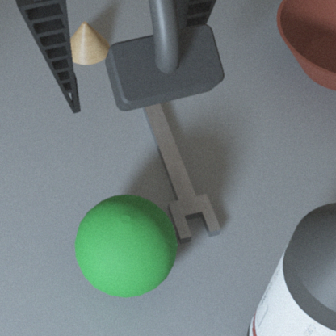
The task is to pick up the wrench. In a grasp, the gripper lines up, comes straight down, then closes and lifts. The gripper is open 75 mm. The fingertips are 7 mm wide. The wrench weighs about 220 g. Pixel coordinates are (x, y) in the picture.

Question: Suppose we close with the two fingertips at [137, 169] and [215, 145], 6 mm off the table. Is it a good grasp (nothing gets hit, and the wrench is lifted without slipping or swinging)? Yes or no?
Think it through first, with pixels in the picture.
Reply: Way in: clear.
The fingers overlap it by 3 mm from their tips.
Width at the pads: 15 mm
Once gripped, the pads press on it head-on.
Weight: about 220 g
Center of mass: [170, 156], 3 mm horizontally from the middle of where it's gripped
The pads can hold that.
Answer: Yes
